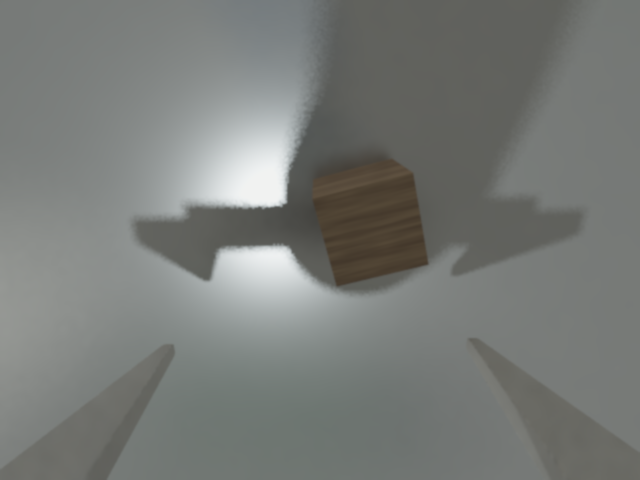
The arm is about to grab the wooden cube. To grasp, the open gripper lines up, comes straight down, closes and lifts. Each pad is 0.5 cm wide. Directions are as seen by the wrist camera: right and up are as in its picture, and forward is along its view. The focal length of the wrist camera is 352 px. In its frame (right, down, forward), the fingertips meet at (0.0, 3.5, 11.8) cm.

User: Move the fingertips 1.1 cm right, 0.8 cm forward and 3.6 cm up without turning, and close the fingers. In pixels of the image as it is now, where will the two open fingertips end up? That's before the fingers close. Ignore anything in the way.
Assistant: (213, 240) and (487, 235)

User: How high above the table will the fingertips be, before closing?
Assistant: 1.6 cm

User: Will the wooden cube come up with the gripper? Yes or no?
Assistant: Yes
